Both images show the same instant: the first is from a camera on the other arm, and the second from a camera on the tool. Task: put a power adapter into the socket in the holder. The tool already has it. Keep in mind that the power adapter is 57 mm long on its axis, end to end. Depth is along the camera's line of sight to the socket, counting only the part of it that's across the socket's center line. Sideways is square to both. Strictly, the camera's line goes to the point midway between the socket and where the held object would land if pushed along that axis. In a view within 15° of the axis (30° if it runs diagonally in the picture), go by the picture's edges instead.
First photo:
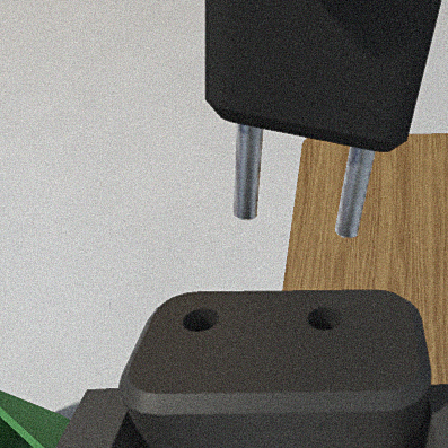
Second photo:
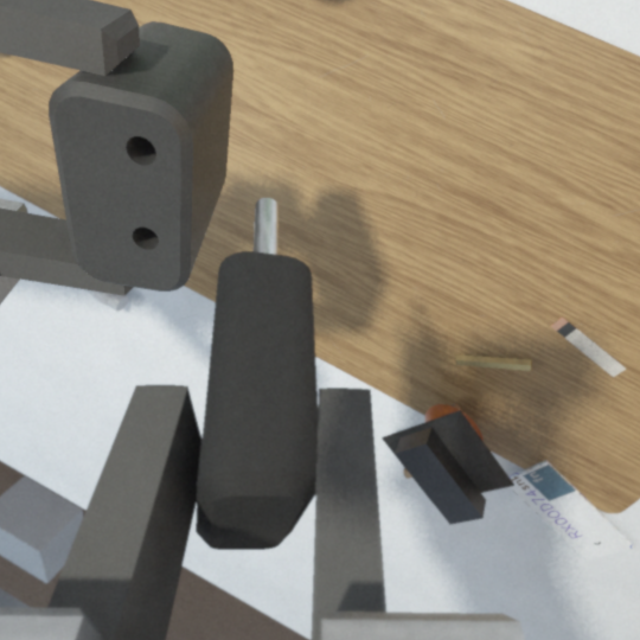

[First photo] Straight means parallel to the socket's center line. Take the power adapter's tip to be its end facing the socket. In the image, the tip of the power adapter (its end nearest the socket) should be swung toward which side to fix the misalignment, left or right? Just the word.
right

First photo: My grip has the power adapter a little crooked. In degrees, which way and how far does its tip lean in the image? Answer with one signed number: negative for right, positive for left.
12°

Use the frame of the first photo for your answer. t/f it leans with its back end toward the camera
false

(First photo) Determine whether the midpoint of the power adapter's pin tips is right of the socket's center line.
yes

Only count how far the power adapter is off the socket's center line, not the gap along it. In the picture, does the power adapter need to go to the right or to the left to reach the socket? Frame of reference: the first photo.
It needs to go to the left.

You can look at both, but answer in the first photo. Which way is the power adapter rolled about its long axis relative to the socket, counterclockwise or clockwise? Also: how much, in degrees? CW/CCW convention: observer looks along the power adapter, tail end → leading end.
clockwise, 1 degree

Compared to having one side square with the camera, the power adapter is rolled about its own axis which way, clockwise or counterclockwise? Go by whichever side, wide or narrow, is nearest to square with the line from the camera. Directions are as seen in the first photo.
clockwise

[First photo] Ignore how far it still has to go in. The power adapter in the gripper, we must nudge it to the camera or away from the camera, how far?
To the camera, 23 mm.

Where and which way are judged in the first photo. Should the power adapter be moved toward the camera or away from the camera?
toward the camera

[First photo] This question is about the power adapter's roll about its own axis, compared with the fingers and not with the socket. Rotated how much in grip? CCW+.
-12°

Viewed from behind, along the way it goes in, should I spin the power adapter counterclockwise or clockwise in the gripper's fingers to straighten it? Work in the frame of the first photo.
counterclockwise
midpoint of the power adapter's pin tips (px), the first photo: (296, 225)
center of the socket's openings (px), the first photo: (263, 318)
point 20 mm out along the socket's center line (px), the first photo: (241, 196)
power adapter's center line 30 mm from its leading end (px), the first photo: (319, 39)
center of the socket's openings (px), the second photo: (143, 197)
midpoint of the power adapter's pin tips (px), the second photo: (261, 241)
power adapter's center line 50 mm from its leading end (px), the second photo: (253, 477)
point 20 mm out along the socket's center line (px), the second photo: (109, 252)
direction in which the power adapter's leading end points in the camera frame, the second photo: [-0.06, -0.82, 0.57]
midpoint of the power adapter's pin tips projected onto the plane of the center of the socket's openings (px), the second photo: (262, 235)
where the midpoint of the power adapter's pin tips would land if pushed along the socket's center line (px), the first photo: (297, 236)
